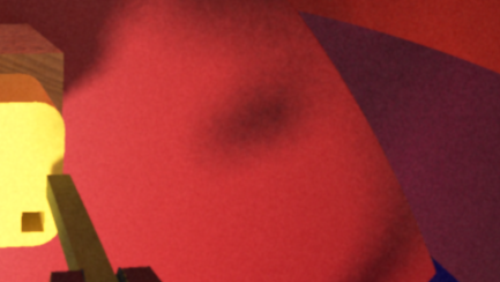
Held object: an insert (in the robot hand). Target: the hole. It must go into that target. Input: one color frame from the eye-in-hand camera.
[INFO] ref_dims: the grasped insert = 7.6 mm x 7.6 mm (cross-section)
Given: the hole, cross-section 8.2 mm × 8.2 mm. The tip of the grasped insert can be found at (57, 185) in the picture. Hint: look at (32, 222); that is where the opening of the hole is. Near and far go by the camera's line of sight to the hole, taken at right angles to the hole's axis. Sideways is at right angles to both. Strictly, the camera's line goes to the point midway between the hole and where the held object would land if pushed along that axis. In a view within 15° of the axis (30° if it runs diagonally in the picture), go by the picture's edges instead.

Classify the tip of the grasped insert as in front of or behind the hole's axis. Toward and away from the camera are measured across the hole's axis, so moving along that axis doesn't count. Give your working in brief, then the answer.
Leading end at (57, 185), hole at (32, 222)
Gap along the axis ≈ 4.2 mm
Pushed straight in, it lands at (55, 180)
Its miss has a component of 33.0 px toward the viewer
Scale that way ≈ 2.67 px/mm
Offset = 33.0 / 2.67 = 12.4 mm
So: in front

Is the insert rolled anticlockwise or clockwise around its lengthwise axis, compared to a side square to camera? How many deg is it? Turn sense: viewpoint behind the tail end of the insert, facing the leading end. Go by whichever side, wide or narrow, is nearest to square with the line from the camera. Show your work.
Across its leading end, its midline runs from (45, 185) to (69, 184)
Square to the camera, that would run from (46, 189) to (68, 180)
So it's rolled about 22° clockwise
So: 22 degrees clockwise

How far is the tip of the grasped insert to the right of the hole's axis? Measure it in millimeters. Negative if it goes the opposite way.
11.5

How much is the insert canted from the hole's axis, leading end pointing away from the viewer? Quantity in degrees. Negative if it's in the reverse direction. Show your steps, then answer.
Leading end at (57, 185)
50 mm back along its center line: (91, 274)
If it were straight, that would be at (92, 274)
The difference has a component of 0.7 px toward the viewer
At about 3.42 px/mm, that's 0.7 / 3.42 = 0.2 mm
Its tail end leans asin(0.2 / 50) = 0° that way
So: 0

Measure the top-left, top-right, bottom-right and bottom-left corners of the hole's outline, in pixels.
(21, 211), (45, 210), (44, 232), (20, 232)
